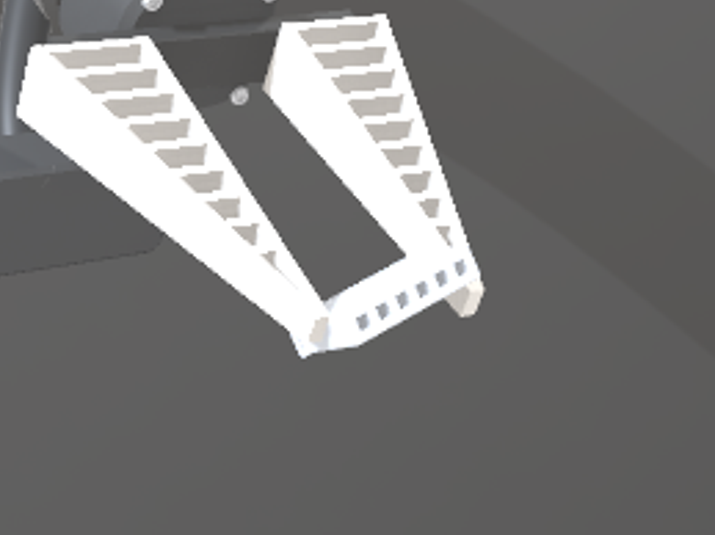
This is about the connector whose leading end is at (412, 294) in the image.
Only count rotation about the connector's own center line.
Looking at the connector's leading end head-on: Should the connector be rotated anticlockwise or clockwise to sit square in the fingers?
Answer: clockwise
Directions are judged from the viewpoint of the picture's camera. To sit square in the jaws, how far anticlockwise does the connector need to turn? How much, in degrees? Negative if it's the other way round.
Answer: -16
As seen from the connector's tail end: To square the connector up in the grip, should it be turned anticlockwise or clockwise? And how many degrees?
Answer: 16° anticlockwise
